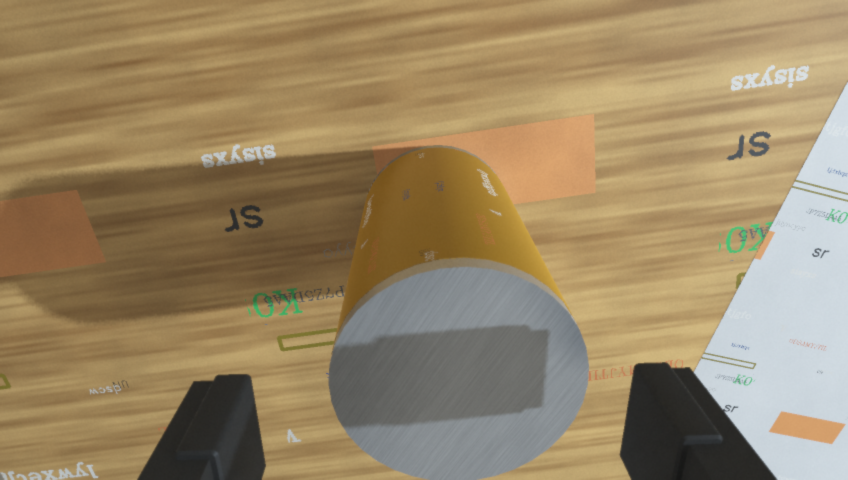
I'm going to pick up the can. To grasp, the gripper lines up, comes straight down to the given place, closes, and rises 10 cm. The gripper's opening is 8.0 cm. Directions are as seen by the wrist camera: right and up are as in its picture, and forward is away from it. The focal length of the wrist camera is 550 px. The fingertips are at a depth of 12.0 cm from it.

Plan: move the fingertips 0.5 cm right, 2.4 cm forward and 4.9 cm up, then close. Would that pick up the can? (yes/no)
no
